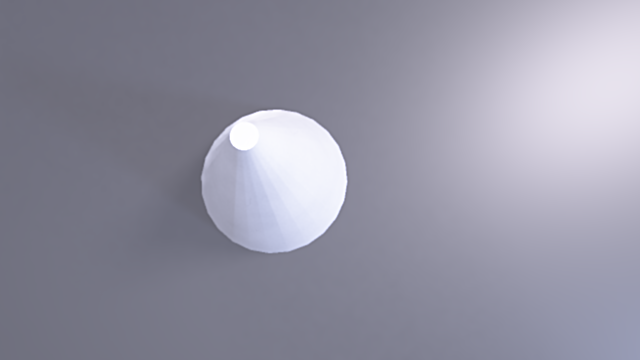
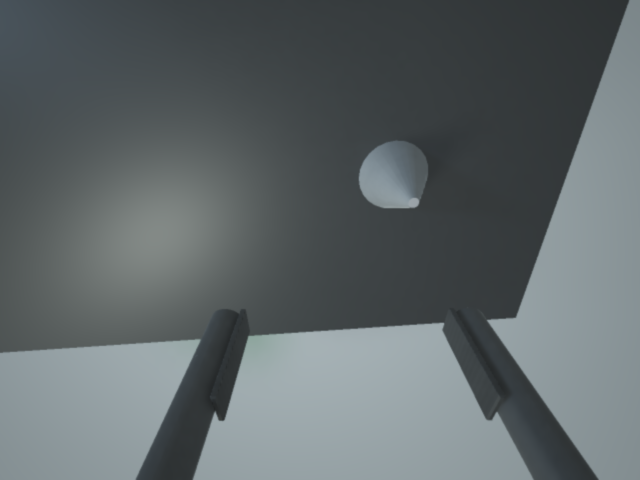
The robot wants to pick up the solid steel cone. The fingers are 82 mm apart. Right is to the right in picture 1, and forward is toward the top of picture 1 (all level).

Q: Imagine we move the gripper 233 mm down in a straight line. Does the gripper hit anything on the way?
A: Yes
